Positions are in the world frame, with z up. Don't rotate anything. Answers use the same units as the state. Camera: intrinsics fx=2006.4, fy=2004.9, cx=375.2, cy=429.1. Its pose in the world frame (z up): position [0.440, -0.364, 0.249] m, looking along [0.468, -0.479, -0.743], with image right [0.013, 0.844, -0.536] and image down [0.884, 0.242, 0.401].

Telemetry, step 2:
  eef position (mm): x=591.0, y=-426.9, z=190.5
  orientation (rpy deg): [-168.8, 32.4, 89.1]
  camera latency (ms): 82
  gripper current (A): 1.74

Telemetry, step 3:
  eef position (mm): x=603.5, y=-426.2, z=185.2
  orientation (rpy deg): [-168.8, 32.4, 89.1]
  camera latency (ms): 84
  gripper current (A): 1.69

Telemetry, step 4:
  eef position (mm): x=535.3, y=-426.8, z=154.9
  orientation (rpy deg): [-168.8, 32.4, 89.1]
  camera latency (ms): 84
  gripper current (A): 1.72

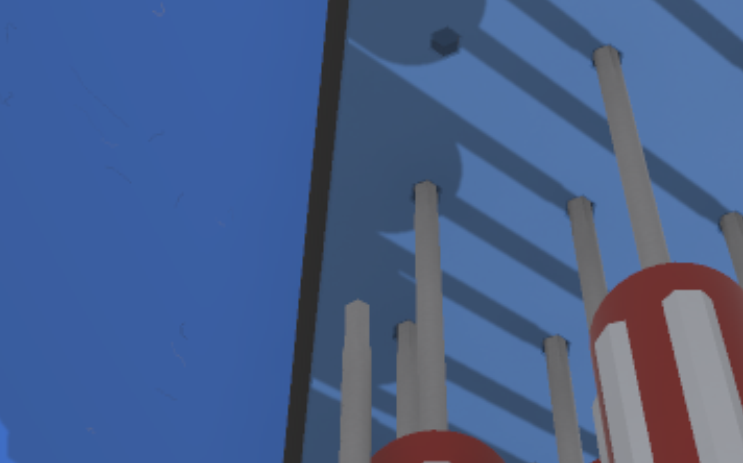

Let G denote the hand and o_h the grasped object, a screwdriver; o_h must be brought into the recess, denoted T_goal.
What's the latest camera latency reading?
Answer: 84 ms
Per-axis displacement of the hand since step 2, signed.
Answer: x=-55.7, y=0.1, z=-35.6
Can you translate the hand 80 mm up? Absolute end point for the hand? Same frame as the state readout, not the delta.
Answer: x=535.3, y=-426.8, z=234.9
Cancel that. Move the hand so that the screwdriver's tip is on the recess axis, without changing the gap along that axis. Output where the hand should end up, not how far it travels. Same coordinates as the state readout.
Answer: x=520.3, y=-417.1, z=150.2
